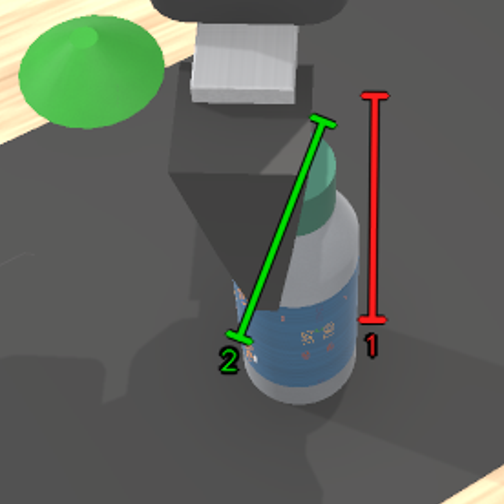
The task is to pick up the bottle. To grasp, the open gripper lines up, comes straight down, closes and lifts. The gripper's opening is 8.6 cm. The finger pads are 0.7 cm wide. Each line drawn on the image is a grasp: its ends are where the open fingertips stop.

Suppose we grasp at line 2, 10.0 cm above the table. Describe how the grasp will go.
It's held firmly, and lifts cleanly.
